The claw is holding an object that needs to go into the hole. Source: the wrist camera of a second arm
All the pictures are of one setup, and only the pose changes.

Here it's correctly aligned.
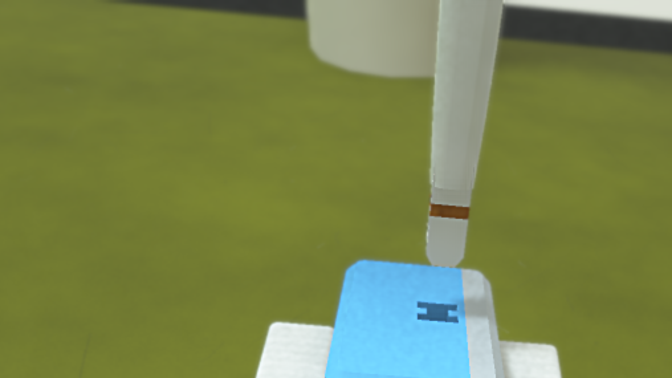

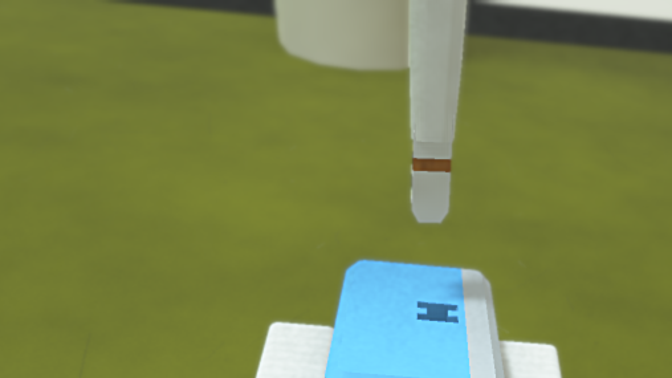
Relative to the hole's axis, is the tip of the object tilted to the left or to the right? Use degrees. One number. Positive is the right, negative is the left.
3
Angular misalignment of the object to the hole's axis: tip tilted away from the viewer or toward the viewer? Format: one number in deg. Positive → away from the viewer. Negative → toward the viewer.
-3
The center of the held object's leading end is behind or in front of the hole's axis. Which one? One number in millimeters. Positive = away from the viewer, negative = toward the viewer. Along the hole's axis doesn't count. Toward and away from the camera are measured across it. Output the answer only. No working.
4.0
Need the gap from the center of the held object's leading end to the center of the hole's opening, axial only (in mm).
10.2 mm

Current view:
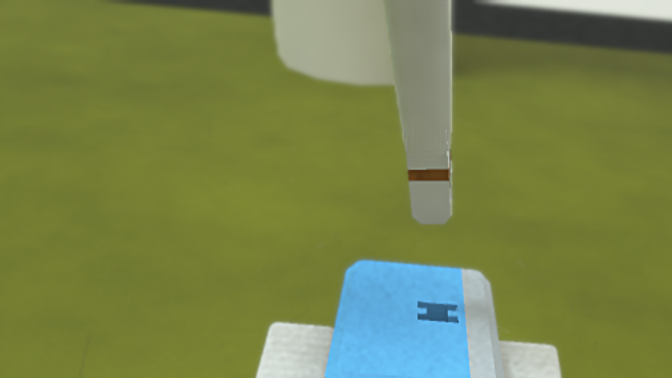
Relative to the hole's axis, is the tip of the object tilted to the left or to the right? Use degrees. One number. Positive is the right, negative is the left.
8
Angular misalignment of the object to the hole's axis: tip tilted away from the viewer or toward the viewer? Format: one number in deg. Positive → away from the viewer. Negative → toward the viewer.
17
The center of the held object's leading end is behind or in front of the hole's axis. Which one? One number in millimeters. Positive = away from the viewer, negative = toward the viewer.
-0.1
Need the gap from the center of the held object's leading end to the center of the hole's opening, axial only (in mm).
12.0 mm

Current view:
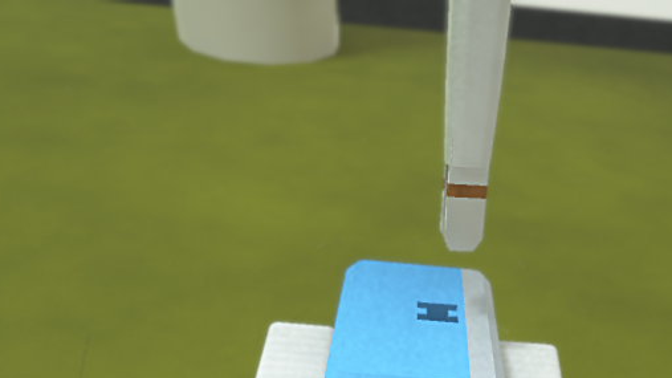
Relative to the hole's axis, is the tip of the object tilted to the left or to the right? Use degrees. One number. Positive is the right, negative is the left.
2
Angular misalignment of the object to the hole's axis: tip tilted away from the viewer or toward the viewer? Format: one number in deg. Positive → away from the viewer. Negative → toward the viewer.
-8
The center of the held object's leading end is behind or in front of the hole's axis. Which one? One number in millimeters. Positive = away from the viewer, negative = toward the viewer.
0.2
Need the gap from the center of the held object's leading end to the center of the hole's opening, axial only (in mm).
8.5 mm
